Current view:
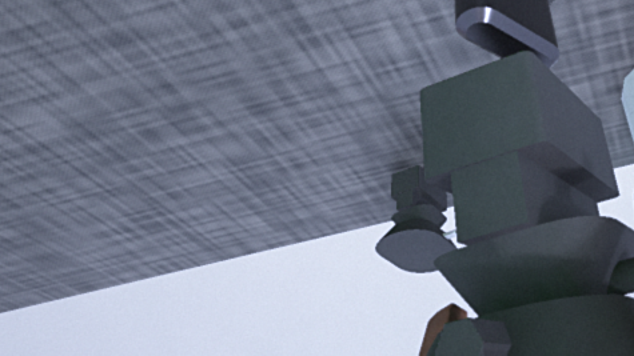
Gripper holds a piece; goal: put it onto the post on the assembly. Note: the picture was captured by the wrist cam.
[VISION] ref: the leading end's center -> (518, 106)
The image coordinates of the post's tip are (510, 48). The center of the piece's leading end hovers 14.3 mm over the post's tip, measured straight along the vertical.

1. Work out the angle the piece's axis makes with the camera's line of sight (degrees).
65

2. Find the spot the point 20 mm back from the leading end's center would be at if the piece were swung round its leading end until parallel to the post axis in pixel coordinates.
(532, 208)

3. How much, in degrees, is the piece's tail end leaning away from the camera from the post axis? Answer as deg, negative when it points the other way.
+12

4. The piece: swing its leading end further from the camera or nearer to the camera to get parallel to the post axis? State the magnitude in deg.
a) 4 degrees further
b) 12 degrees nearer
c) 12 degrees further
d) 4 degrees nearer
c

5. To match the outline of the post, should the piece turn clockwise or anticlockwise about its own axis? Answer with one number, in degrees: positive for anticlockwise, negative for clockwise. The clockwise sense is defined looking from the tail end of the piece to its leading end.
+19

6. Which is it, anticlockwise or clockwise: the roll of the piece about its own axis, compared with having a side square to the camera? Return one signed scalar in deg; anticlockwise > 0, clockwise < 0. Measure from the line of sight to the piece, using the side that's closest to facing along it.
+21

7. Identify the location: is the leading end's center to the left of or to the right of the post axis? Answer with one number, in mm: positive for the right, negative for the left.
0.0

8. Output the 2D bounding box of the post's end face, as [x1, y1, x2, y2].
[467, 22, 550, 72]

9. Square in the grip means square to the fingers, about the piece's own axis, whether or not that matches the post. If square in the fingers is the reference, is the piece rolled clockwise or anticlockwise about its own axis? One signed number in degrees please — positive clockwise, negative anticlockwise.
+18

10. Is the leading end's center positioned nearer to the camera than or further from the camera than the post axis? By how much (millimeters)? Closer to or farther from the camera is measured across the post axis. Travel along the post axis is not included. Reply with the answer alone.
0.0 mm

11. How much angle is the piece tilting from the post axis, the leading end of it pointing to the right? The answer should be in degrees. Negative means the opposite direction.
-1

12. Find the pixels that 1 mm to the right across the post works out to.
4.9

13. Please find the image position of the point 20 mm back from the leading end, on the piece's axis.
(537, 217)

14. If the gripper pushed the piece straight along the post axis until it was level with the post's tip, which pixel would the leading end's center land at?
(510, 48)

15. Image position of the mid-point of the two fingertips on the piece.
(544, 256)

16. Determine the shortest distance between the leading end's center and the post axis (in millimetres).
0.0
